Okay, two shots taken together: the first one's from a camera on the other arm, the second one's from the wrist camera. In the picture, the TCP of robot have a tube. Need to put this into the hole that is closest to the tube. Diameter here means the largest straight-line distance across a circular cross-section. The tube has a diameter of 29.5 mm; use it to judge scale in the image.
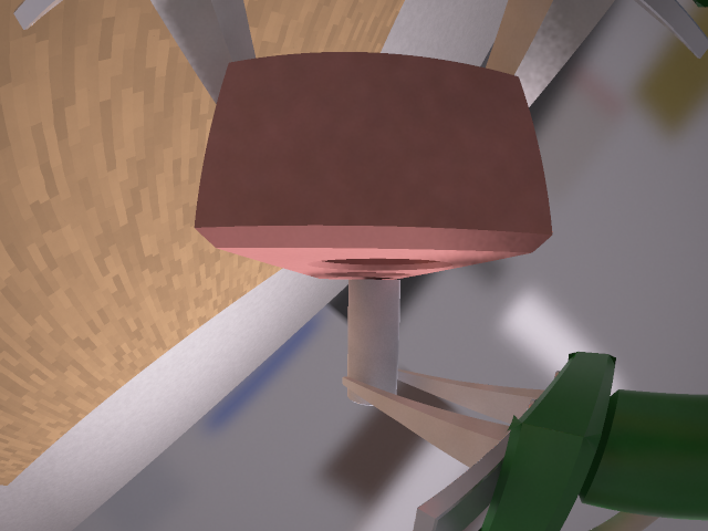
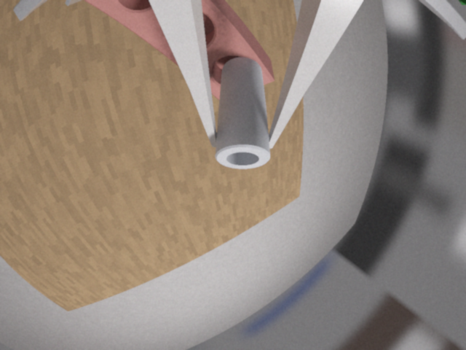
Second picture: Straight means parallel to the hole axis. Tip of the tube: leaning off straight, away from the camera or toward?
Toward

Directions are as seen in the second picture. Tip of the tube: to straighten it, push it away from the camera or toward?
Away

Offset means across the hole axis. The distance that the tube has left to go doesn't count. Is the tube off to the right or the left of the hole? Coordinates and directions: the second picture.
It's off to the right.

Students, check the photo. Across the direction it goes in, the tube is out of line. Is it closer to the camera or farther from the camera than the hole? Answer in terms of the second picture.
Closer

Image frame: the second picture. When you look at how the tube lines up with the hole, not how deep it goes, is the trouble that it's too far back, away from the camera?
No

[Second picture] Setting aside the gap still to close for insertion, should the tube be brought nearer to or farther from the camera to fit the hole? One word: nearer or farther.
farther
